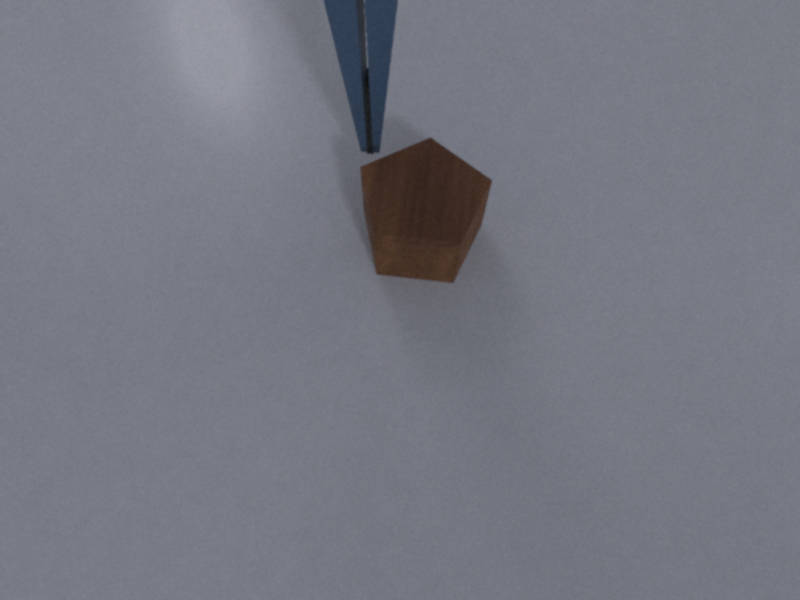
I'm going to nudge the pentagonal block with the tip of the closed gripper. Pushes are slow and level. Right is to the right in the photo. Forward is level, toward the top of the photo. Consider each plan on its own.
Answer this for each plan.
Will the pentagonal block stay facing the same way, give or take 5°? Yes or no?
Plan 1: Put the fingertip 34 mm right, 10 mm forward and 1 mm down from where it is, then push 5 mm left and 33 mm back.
No
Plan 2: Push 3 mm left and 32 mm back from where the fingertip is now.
No
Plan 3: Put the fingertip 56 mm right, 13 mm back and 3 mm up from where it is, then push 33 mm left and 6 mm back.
No
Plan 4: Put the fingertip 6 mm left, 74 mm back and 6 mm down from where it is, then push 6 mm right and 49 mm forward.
No
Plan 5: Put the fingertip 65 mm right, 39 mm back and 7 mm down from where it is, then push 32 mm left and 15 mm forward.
No
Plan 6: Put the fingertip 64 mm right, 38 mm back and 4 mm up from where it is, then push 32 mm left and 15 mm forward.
No
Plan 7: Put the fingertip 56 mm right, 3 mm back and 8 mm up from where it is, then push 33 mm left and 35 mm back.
No
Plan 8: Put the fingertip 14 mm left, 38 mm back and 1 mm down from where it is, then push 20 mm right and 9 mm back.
No
